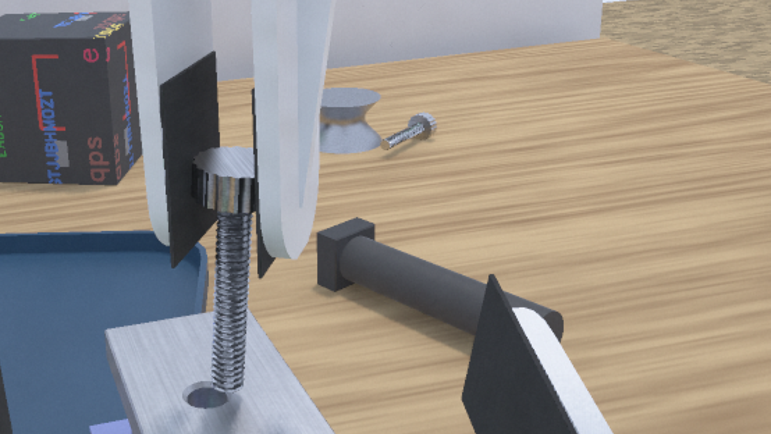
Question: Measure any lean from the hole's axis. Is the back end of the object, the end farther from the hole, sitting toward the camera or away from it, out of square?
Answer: Toward the camera
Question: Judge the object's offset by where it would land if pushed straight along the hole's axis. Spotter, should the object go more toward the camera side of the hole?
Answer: No
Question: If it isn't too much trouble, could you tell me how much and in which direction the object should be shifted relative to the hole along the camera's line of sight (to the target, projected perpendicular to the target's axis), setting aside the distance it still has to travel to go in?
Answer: 1.0 mm away from the camera
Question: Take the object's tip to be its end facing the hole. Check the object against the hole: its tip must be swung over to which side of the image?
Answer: Right
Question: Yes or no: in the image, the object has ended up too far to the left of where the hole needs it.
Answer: No
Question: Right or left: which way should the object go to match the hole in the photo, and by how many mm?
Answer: Left, 3.6 mm
